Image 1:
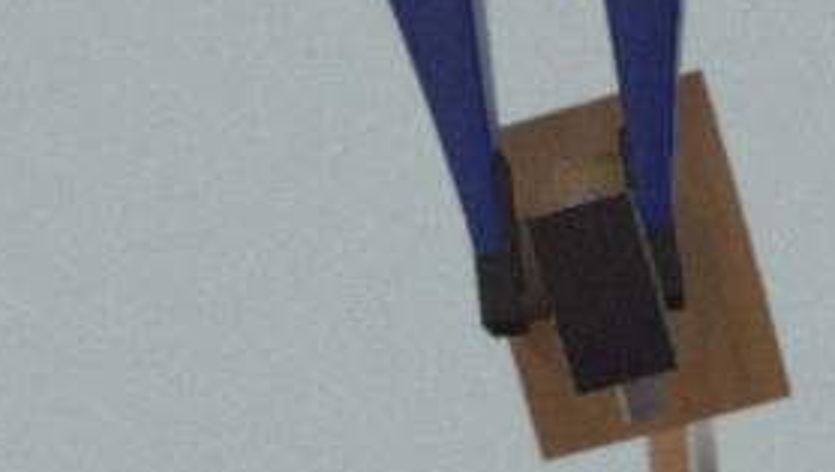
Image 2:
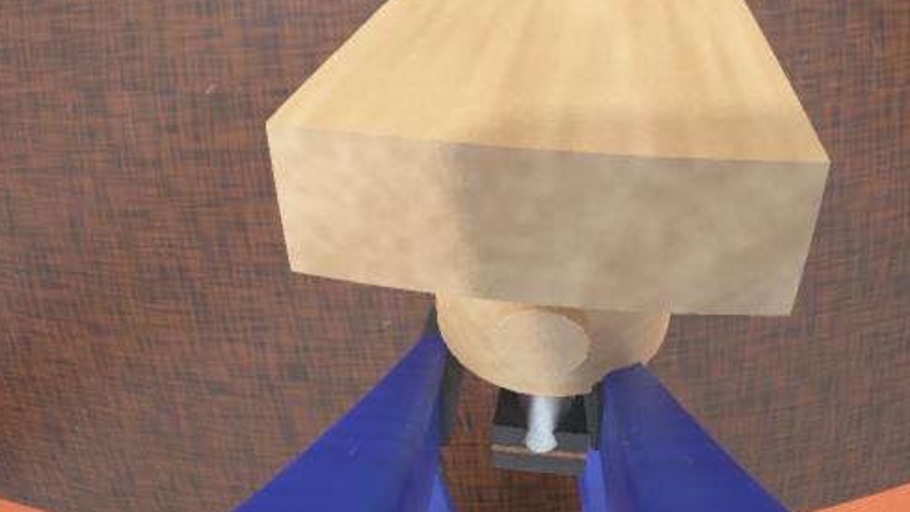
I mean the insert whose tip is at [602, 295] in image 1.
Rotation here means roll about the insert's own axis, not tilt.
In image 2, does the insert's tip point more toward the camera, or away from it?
away

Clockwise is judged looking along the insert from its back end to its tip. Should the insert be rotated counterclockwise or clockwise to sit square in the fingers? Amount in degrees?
6 degrees counterclockwise

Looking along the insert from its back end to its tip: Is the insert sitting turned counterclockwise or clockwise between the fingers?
clockwise
